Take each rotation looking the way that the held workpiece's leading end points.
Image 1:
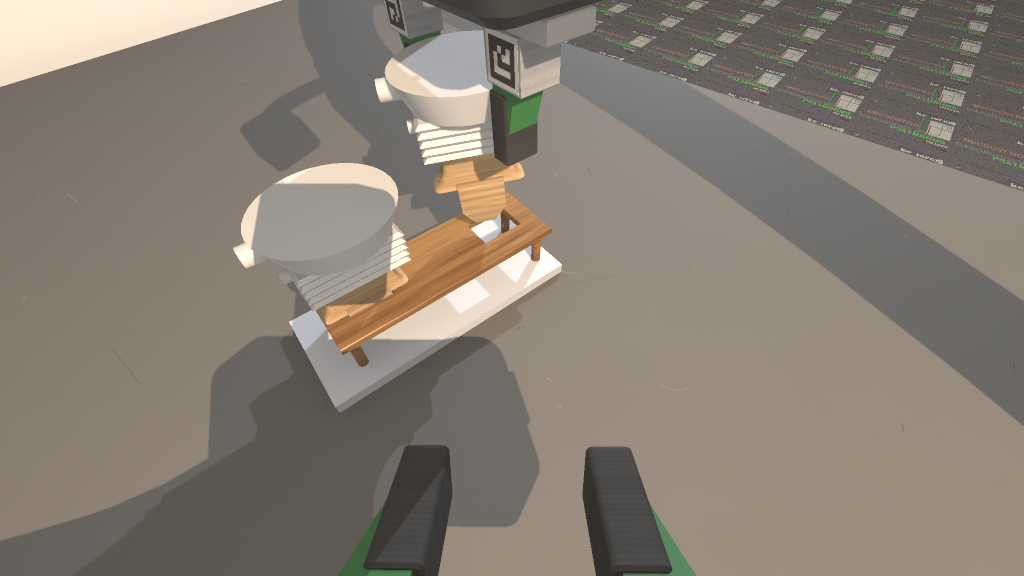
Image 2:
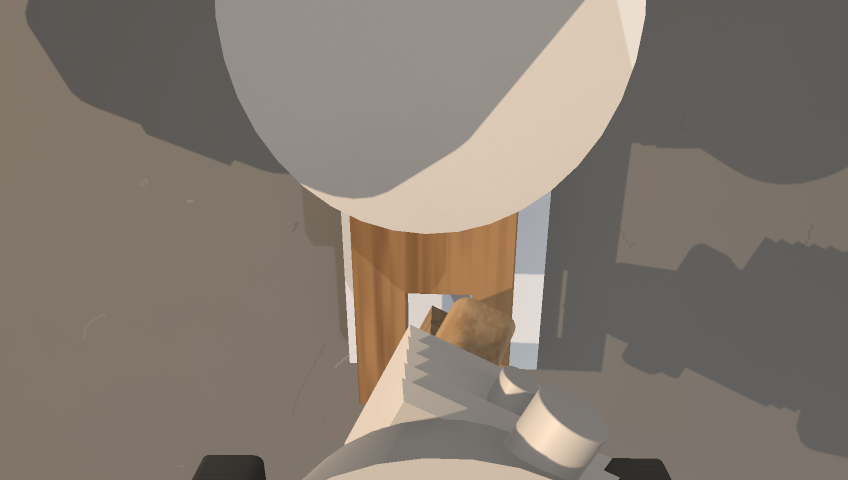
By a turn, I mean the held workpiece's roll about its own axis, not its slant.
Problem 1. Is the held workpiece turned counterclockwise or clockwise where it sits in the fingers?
clockwise

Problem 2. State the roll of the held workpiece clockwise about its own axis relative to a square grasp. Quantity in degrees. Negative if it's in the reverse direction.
27
